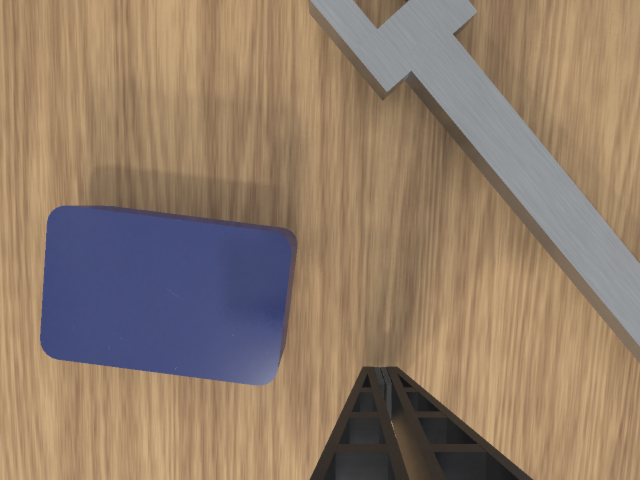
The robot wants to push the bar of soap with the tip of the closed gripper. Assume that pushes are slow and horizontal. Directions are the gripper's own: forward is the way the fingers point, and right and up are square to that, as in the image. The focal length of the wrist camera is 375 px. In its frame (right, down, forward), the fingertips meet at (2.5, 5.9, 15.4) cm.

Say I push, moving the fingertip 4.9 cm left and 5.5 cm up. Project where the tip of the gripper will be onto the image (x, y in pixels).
(256, 251)

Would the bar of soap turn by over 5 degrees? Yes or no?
Yes
